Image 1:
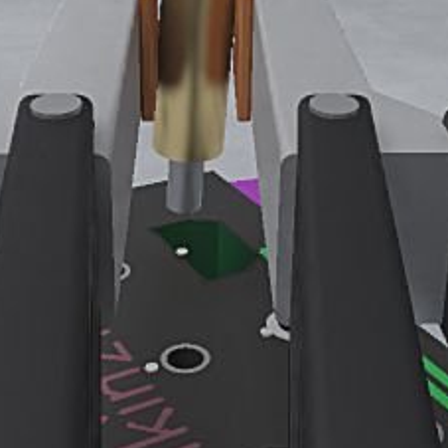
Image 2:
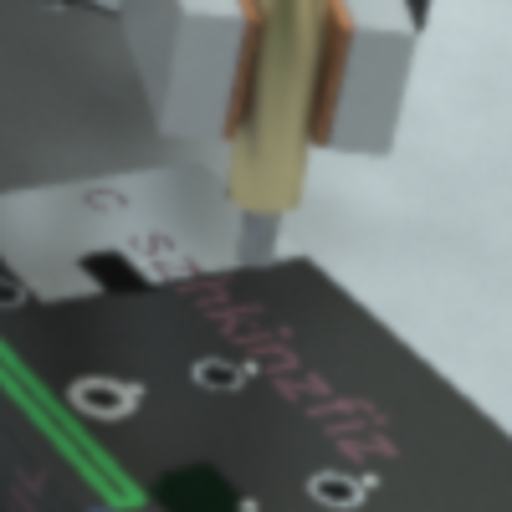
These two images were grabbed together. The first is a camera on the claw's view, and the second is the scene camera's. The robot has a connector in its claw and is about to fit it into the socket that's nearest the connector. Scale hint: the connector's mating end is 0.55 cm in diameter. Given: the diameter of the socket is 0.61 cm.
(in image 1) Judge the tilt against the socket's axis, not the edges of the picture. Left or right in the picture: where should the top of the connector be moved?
Left
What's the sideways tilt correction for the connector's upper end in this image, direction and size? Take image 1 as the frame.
Left, 4°
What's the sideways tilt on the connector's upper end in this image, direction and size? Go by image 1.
Right, 4°
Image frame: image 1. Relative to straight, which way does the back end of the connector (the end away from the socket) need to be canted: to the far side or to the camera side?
Far side
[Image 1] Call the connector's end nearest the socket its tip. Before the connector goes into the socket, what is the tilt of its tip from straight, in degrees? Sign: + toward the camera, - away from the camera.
-4°
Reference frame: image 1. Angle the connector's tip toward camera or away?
toward
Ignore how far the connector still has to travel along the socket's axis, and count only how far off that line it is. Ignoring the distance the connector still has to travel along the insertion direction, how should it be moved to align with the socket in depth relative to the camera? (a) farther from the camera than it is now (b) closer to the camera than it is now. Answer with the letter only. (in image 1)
b
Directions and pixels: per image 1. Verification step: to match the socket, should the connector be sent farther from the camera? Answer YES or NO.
NO
